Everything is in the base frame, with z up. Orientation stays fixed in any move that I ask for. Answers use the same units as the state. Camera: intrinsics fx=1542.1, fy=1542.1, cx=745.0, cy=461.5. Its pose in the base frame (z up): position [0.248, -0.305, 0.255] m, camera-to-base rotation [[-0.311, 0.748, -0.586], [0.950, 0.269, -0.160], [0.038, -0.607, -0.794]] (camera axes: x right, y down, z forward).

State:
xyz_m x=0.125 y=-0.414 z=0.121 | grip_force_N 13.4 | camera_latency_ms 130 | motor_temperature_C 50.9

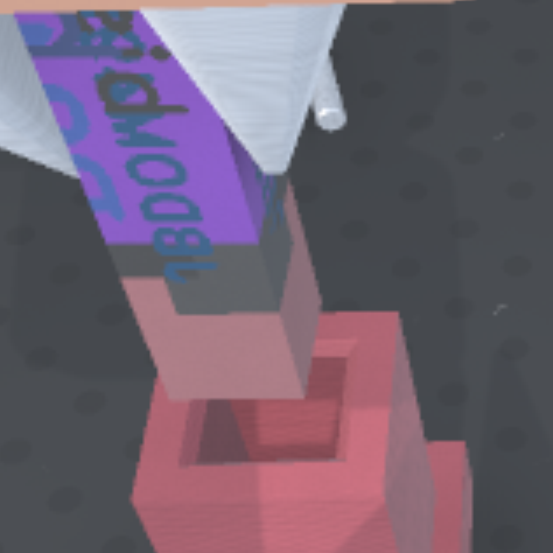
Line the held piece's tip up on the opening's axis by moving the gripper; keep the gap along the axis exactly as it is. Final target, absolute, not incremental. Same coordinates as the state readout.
x=0.121 y=-0.416 z=0.121

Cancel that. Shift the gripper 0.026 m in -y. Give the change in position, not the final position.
x=0.000 y=-0.026 z=0.000
